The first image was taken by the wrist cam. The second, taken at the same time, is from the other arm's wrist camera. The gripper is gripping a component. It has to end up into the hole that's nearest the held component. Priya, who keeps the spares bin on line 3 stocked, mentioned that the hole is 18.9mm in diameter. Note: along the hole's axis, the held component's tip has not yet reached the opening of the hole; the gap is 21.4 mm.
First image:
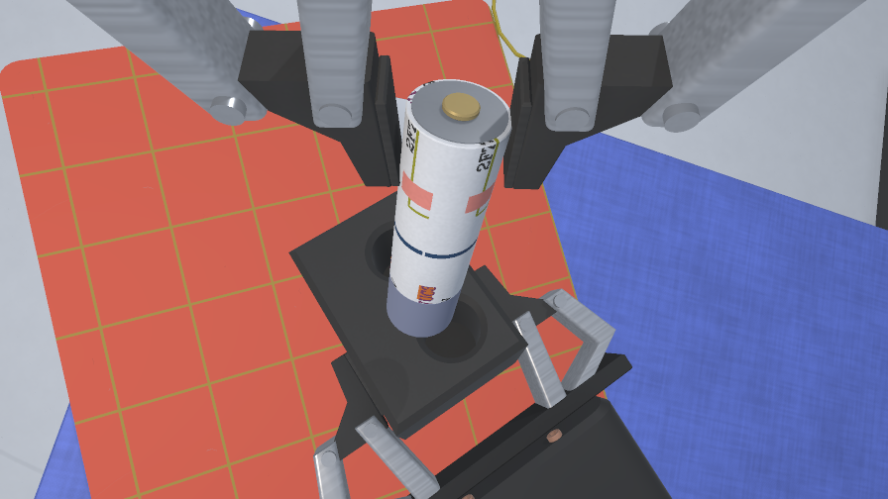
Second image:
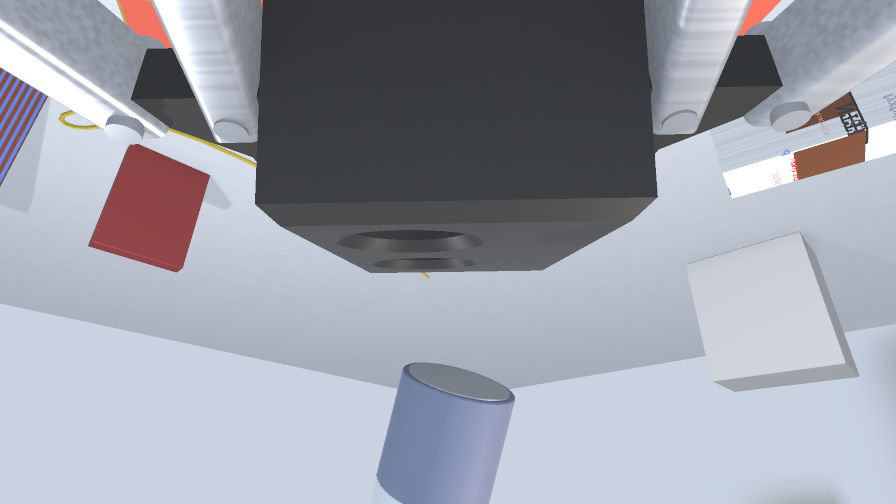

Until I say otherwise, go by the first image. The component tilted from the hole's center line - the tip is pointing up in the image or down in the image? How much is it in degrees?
down, 14 degrees

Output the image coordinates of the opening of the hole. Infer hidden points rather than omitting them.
[451, 326]

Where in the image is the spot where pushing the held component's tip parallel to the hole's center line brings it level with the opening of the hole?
[423, 326]

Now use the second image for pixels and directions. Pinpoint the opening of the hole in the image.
[411, 243]

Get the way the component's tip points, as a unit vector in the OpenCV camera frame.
[0.24, -0.97, 0.00]

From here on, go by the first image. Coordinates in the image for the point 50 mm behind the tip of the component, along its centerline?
[447, 174]

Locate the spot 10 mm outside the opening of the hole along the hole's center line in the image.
[451, 318]

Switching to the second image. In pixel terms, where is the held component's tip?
[459, 379]

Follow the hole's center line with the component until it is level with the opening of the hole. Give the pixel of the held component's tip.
[457, 246]

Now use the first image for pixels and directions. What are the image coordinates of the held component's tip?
[420, 307]

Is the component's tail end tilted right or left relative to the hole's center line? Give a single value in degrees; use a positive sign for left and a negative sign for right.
-8

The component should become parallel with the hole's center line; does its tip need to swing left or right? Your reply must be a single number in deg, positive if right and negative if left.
8

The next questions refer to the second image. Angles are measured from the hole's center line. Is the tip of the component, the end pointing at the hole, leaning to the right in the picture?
Yes
